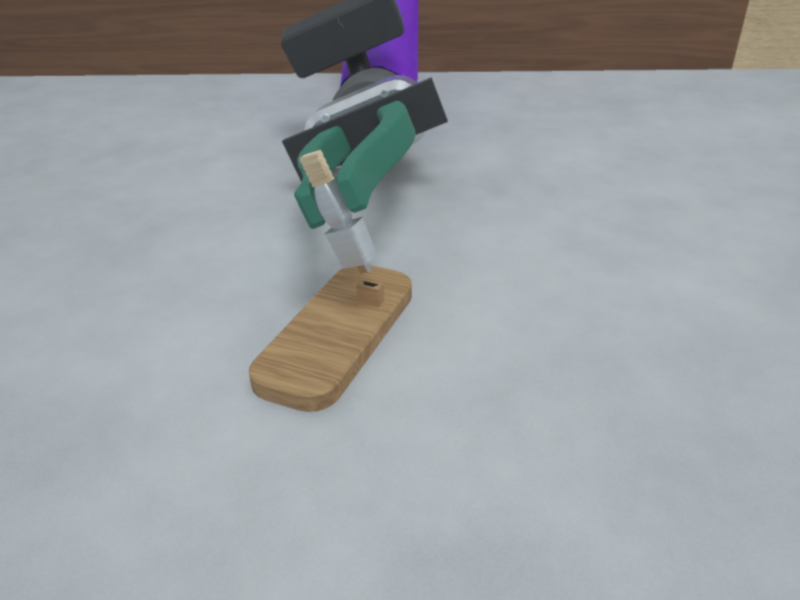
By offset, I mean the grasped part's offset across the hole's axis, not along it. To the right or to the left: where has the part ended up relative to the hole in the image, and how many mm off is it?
To the left, 1.6 mm

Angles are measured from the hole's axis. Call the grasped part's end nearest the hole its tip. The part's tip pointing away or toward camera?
toward

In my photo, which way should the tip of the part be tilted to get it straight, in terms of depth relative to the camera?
Away from the camera

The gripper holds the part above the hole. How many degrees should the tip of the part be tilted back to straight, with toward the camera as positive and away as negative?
-12°

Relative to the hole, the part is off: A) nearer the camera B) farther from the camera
A

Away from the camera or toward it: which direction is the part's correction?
Away from the camera.

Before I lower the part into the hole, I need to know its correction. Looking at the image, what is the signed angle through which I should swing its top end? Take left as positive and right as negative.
-20°

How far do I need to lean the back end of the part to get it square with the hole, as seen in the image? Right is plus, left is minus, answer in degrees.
20°
